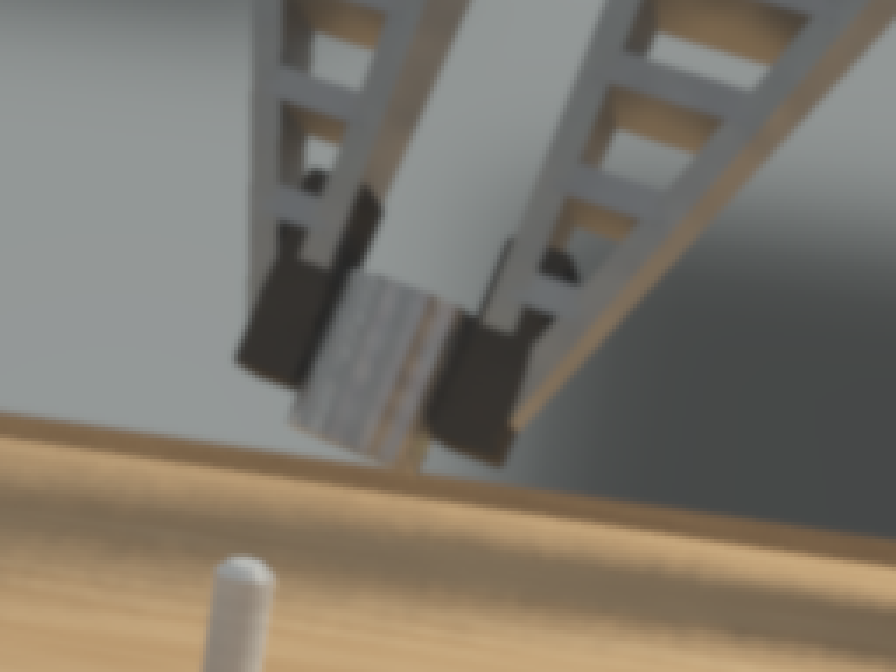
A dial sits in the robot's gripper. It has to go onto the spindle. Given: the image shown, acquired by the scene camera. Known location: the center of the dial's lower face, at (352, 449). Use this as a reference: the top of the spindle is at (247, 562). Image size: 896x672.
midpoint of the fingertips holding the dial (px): (367, 416)
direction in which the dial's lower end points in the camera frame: [-0.37, 0.93, 0.07]
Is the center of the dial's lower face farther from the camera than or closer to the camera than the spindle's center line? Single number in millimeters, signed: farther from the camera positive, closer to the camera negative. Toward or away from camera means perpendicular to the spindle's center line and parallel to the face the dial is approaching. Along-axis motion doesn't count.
-7
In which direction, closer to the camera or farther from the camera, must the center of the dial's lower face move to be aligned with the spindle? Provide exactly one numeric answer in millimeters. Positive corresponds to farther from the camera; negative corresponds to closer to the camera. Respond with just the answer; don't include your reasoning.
7
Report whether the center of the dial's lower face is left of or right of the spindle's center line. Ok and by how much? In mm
right, 9 mm
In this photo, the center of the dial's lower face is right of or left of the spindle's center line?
right
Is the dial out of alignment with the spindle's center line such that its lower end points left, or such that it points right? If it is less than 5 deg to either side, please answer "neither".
left
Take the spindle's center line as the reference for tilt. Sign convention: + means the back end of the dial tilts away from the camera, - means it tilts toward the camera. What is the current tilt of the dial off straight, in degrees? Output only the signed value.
+11
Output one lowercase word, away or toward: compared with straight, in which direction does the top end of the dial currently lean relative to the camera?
away
